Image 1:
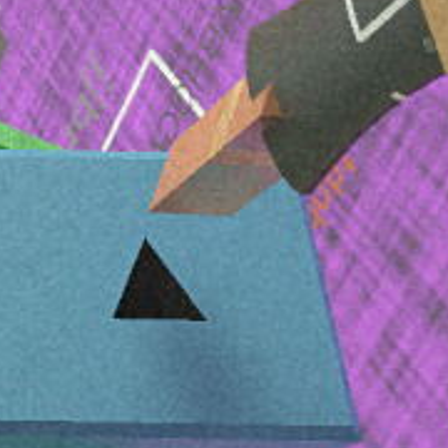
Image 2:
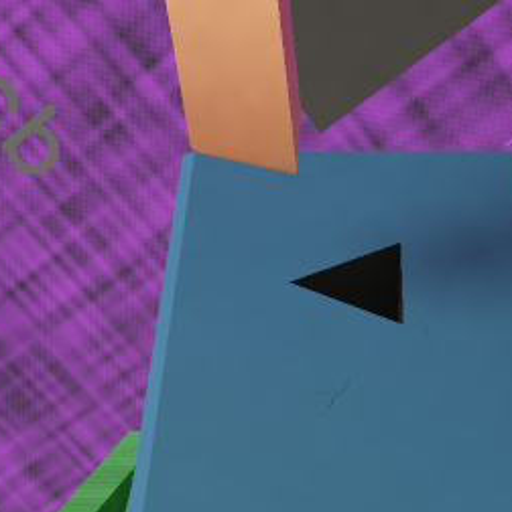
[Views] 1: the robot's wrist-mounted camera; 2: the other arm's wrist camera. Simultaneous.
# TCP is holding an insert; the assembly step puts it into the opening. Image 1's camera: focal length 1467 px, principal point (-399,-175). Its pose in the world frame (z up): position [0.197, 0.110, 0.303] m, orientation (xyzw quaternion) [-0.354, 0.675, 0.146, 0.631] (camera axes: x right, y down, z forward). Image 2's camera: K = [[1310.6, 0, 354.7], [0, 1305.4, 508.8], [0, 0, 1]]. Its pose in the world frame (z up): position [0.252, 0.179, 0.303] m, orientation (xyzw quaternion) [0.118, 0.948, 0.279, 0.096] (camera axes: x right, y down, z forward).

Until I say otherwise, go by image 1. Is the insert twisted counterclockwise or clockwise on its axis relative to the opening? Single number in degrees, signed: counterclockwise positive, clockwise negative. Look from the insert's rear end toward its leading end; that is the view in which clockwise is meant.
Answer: 0
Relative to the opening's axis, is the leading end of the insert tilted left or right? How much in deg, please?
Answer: 6° left
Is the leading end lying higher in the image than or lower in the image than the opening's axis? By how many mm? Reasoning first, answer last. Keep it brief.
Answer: Leading end at (182,191), opening at (154,291)
Gap along the axis ≈ 10.1 mm
Pushed straight in, it lands at (143,224)
Its miss has a component of 68.2 px up in the image
Scale that way ≈ 11.25 px/mm
Offset = 68.2 / 11.25 = 6.1 mm
So: 6.1 mm higher
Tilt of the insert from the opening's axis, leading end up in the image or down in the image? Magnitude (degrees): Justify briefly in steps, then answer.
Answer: Leading end at (182,191)
30 mm back along its center line: (369,32)
If it were straight, that would be at (336,59)
The difference has a component of 29.5 px up in the image
At about 13.99 px/mm, that's 29.5 / 13.99 = 2.1 mm
Its rear end leans asin(2.1 / 30) = 4° that way, so its leading end points down in the image
So: 4° down
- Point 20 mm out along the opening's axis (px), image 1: (240,229)
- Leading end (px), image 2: (263,147)
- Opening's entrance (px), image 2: (364,282)
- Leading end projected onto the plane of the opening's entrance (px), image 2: (271,281)
